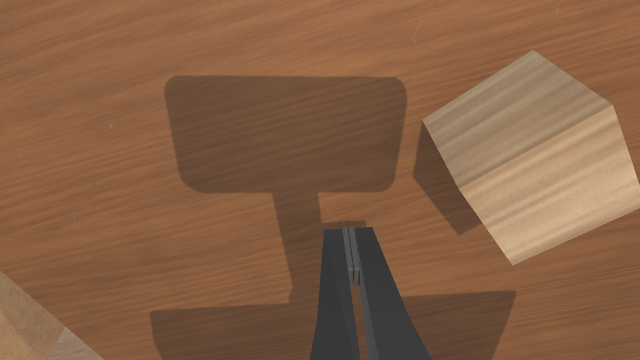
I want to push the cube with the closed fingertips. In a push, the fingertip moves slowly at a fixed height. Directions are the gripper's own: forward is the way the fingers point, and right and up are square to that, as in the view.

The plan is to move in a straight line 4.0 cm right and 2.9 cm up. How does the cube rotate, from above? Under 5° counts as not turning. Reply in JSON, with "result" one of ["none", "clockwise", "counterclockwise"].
{"result": "none"}

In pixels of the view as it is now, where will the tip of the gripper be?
(475, 162)

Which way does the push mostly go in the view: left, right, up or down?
right

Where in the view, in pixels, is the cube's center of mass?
(522, 158)
